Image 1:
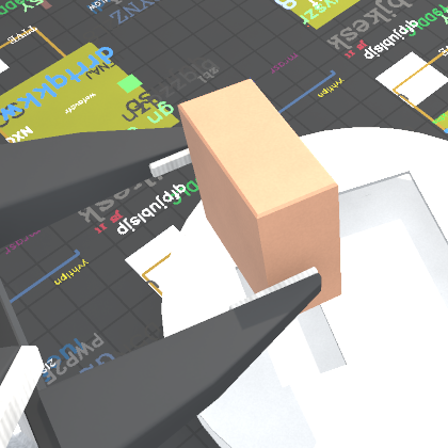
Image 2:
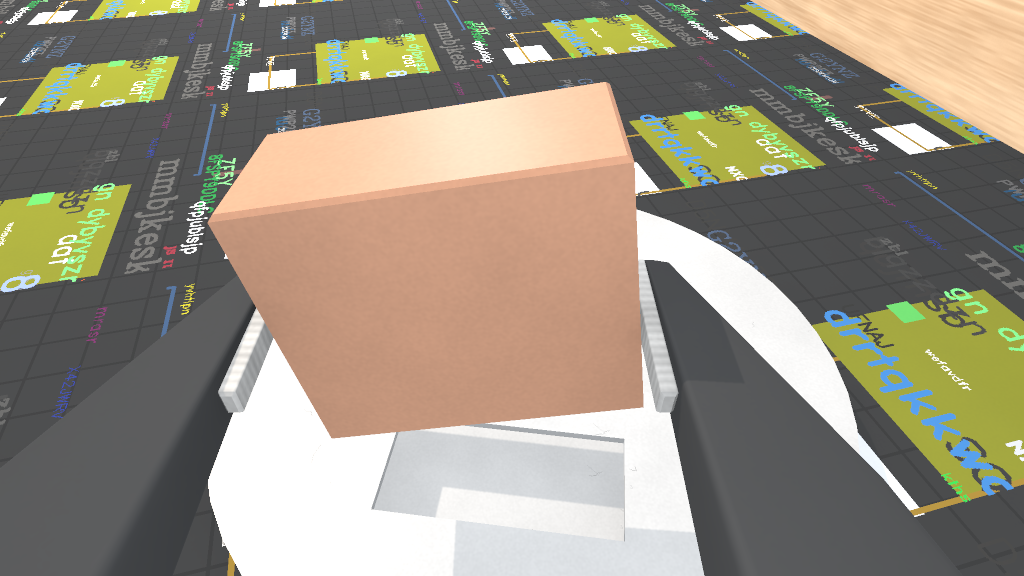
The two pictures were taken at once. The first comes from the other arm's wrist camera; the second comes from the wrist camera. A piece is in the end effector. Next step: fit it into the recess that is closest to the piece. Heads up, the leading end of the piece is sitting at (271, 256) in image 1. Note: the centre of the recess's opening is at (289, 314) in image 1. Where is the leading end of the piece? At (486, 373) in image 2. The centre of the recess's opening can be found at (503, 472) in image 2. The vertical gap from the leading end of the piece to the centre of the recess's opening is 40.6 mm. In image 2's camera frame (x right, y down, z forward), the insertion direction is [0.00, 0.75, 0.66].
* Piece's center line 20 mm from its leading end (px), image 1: (264, 213)
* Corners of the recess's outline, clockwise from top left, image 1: (234, 267), (295, 247), (347, 364), (282, 387)
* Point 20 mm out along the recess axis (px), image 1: (287, 288)
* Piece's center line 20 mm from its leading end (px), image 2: (464, 294)
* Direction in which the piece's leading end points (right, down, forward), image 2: [0.16, 0.76, 0.63]
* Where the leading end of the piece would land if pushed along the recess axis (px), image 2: (491, 486)
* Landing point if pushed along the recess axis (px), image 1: (277, 312)

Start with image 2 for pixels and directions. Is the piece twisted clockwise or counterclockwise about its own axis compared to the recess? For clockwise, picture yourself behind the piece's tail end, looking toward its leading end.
Counterclockwise

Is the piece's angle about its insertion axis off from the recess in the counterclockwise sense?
Yes.

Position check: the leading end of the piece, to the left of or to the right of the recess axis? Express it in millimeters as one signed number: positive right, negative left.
-3.0

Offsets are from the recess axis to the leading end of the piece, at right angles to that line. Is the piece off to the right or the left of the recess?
It's off to the left.

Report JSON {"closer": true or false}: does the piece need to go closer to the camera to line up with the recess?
{"closer": false}

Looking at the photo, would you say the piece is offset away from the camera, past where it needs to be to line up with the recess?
No

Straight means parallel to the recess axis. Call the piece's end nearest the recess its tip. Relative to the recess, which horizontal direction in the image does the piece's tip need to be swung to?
Left

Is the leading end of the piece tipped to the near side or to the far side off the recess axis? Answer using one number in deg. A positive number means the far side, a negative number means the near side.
-2

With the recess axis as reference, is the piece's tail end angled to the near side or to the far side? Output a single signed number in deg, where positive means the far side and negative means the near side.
+2

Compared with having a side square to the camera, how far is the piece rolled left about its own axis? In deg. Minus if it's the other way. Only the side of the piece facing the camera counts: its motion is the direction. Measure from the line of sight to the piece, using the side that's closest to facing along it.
+13

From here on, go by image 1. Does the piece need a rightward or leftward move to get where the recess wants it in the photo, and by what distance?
Rightward, 4.6 mm

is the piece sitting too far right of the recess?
no
